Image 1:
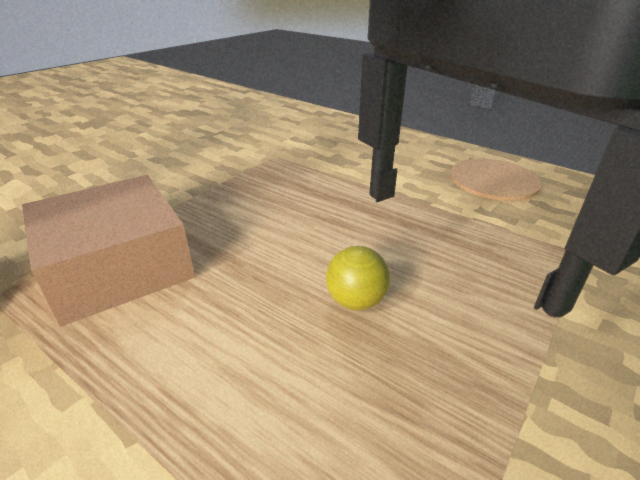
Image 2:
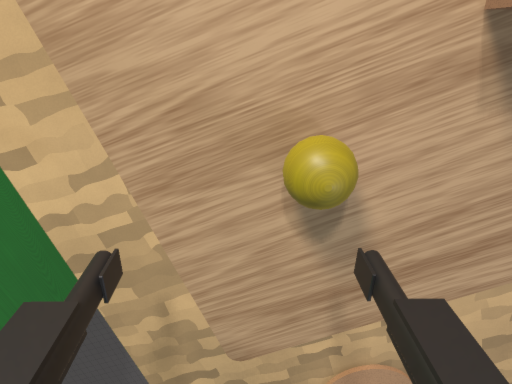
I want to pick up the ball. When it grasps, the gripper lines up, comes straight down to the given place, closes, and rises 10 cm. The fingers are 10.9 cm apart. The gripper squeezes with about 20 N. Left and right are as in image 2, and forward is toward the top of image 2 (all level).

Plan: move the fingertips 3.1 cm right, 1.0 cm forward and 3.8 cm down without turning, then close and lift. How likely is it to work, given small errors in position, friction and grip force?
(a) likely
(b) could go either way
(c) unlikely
b
